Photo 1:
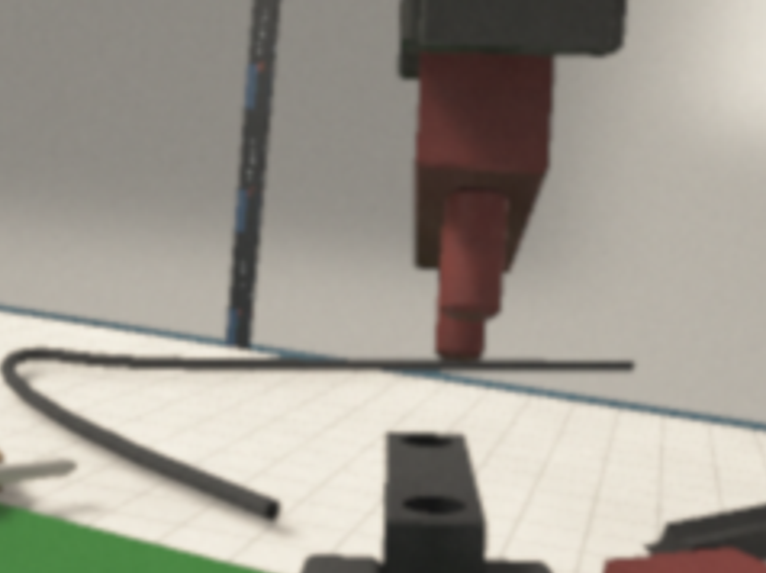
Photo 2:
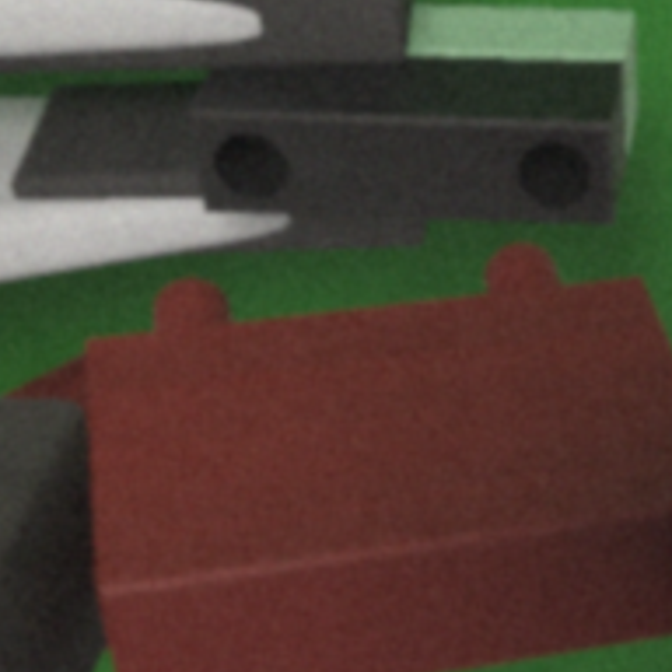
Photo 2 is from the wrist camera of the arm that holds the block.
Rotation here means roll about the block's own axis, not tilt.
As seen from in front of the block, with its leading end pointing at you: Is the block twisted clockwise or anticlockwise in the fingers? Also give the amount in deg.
Anticlockwise, 2°
